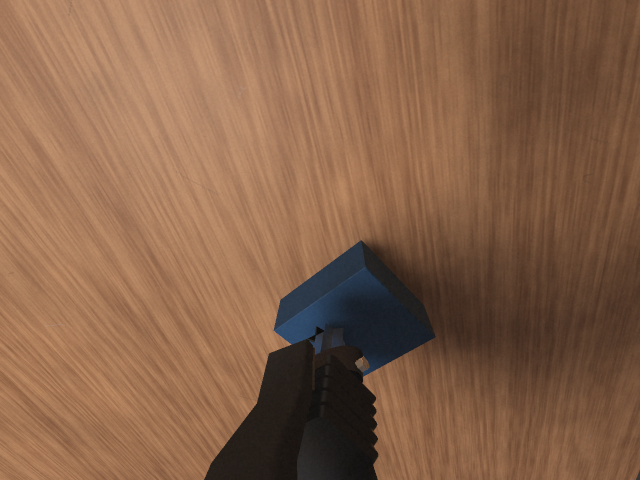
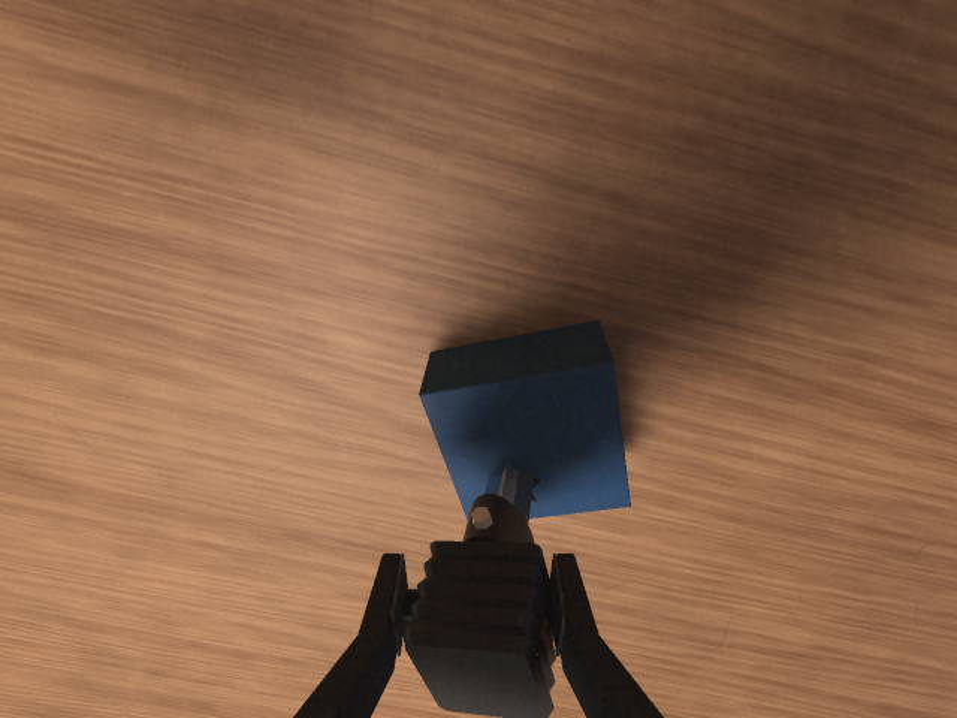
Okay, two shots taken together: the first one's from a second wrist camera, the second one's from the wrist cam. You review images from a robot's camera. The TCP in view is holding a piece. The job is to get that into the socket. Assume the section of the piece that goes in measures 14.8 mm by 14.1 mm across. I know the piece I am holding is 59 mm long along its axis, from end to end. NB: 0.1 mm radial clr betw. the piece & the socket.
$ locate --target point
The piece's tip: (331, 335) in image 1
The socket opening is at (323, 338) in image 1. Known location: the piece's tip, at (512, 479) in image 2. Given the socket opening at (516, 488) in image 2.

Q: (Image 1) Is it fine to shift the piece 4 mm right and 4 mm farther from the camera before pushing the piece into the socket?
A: No. That move goes the wrong way. Tilt the piece's back end 5° right and 6° farther from the camera, pivoting on its tip. Move the piece 4 mm left and 4 mm farther from the camera. Then push it straight in.
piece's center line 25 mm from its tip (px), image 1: (326, 374)
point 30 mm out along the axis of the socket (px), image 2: (518, 571)
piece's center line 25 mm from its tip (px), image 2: (501, 547)
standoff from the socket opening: 1 mm
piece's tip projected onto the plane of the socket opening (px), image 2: (512, 476)
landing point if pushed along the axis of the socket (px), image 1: (331, 333)
